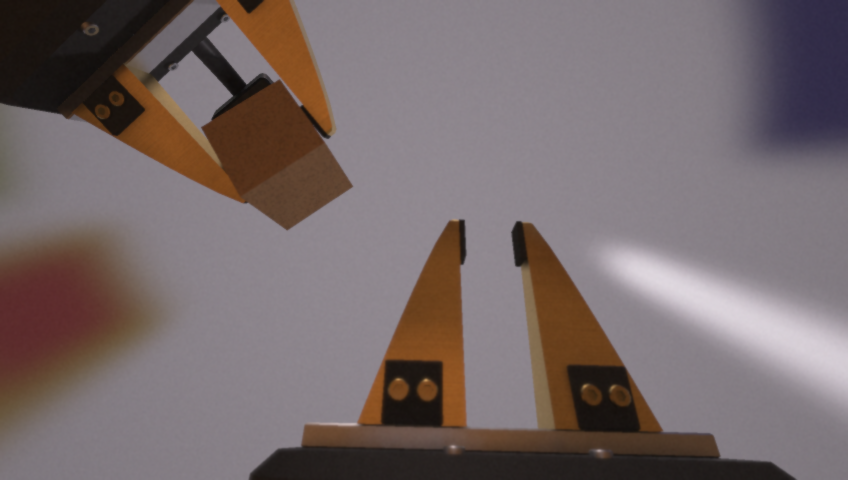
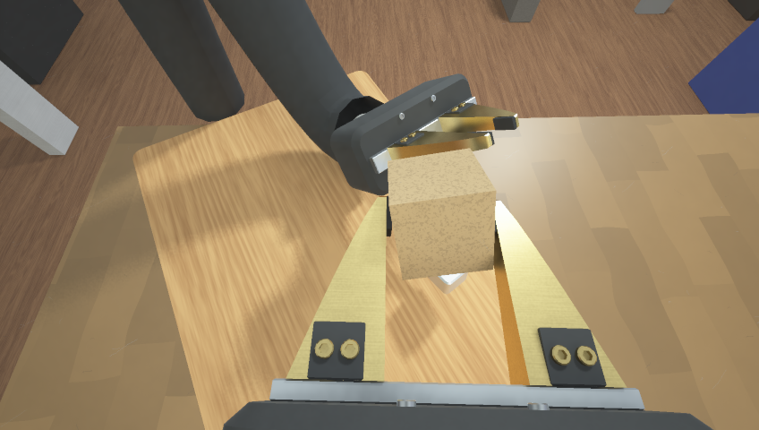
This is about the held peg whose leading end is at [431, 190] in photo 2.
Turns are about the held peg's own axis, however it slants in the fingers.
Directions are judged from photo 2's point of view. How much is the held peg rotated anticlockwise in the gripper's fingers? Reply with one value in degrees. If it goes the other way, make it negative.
12

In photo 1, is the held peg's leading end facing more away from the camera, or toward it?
toward

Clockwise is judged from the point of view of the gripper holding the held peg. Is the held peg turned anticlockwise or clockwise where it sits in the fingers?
anticlockwise
